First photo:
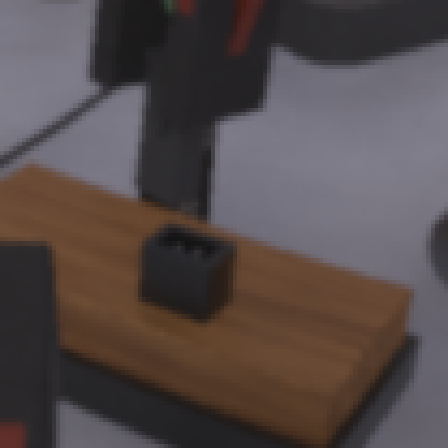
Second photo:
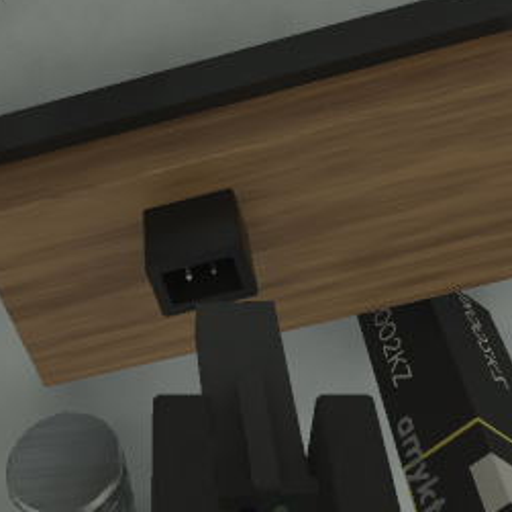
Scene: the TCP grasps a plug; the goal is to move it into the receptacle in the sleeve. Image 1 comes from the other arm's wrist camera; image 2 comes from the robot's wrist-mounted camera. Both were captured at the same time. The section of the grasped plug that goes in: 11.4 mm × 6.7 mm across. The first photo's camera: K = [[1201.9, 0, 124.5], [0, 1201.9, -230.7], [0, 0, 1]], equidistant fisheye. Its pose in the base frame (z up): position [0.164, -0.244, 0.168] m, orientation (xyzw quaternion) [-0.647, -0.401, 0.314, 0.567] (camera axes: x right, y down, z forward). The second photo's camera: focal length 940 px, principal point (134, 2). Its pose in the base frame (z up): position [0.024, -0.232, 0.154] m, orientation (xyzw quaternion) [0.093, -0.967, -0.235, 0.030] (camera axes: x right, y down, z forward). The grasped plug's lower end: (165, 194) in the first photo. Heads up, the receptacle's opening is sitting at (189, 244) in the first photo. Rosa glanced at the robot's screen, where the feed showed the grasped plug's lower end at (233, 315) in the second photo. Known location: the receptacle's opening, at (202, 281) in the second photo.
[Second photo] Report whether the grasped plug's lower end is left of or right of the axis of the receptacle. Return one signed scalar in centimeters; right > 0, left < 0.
0.41
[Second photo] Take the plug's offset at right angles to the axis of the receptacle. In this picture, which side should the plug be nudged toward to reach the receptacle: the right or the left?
It should be nudged toward the left.
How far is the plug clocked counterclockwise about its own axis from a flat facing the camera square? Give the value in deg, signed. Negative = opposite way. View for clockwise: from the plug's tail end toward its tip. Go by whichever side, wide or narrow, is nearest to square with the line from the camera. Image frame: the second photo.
-9
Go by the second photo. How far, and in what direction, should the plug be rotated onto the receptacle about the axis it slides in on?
17 degrees counterclockwise
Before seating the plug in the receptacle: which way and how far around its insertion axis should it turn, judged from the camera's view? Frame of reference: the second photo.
counterclockwise 17°
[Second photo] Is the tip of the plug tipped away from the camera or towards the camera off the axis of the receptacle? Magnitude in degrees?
towards, 6 degrees
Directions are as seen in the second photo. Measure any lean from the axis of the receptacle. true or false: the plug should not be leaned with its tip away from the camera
false
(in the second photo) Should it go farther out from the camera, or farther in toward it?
Farther out from the camera, 3.7 mm.
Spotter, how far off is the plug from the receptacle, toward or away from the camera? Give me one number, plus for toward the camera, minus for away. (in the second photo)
+3.7 mm
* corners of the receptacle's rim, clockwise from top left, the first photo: (154, 242), (173, 227), (224, 245), (206, 260)
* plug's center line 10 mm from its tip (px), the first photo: (171, 147)
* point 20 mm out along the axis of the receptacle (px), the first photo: (196, 157)
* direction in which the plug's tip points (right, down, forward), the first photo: [-0.11, 0.99, 0.07]
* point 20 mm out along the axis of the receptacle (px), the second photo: (213, 383)
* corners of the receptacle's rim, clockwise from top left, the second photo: (160, 273), (232, 256), (243, 288), (172, 305)
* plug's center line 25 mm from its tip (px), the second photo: (259, 479)
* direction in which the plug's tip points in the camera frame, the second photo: [-0.04, -0.55, 0.84]
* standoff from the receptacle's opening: 1.14 cm
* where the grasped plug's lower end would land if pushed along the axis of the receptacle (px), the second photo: (225, 261)
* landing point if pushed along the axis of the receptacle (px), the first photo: (161, 243)
